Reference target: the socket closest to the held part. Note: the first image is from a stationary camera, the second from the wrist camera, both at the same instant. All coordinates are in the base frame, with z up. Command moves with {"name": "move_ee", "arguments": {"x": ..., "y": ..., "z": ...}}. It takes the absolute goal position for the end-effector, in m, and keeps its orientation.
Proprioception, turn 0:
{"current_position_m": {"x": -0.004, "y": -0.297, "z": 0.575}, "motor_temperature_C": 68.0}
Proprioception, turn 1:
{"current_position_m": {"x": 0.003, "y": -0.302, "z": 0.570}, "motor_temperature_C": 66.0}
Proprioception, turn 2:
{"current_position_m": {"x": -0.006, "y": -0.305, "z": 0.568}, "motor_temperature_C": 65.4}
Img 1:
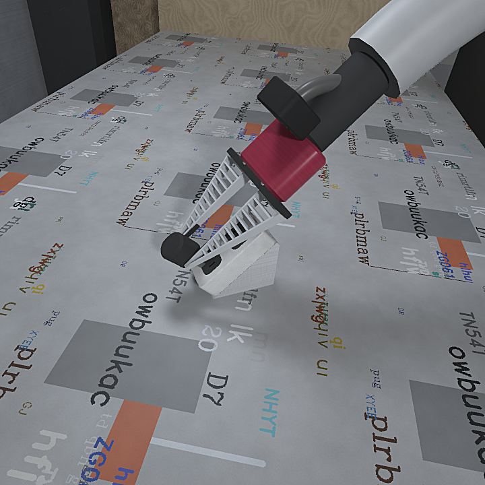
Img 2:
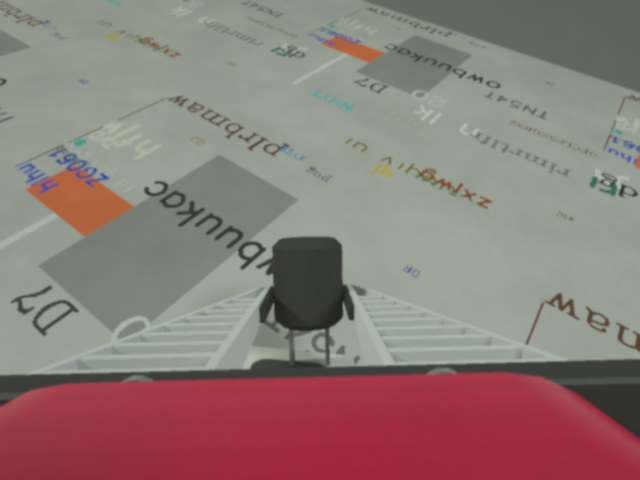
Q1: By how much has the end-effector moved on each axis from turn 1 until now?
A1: {"x": -0.009, "y": -0.003, "z": -0.002}

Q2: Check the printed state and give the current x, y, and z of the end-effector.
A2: {"x": -0.006, "y": -0.305, "z": 0.568}
